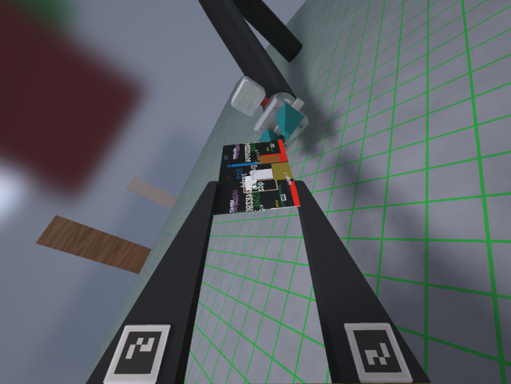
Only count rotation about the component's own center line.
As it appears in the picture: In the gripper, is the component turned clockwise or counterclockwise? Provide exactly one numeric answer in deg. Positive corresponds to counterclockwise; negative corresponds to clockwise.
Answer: +5
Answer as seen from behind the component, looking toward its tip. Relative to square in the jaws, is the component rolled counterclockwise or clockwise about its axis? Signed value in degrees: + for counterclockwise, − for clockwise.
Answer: +5
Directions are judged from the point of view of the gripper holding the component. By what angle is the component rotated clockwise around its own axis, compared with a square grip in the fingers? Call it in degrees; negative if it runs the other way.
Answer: -5
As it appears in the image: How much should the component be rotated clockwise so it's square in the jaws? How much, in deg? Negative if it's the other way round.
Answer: +5
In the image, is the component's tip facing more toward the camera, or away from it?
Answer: Away
